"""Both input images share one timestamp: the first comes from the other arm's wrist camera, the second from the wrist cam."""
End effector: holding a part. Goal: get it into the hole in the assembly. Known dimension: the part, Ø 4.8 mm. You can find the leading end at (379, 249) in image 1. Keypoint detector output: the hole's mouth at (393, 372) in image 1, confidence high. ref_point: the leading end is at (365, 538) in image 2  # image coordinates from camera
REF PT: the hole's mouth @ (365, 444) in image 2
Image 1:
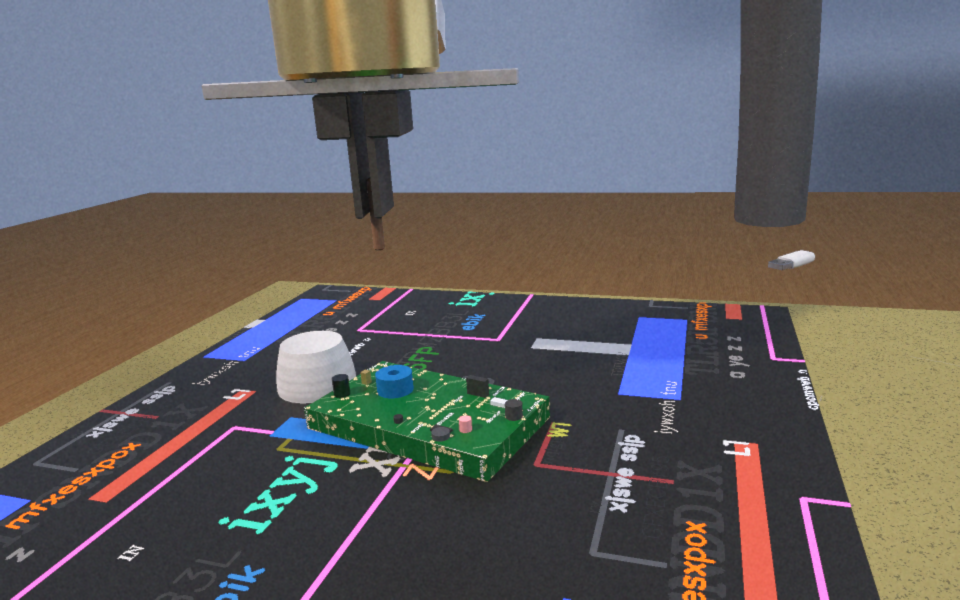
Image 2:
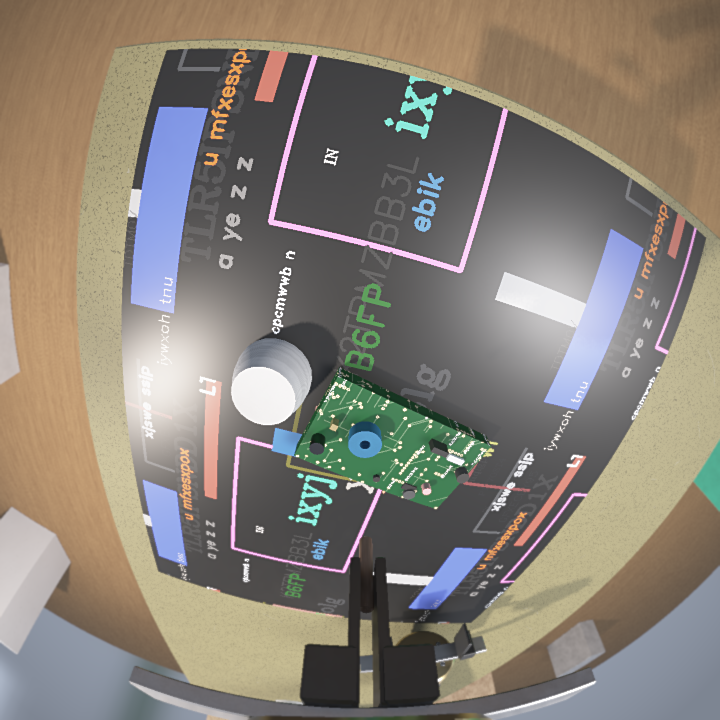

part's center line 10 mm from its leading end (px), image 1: (377, 227)
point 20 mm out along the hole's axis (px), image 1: (389, 332)
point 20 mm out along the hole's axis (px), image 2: (365, 471)
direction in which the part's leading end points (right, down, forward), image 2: [0.01, -0.38, 0.92]
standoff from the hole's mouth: 59.0 mm
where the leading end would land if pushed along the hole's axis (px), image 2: (364, 445)
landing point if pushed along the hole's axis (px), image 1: (393, 372)

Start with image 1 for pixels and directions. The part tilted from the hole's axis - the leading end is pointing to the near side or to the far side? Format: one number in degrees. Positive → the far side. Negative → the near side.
0

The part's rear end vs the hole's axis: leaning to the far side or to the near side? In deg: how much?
0°

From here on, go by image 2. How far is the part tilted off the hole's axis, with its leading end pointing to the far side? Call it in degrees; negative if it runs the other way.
0
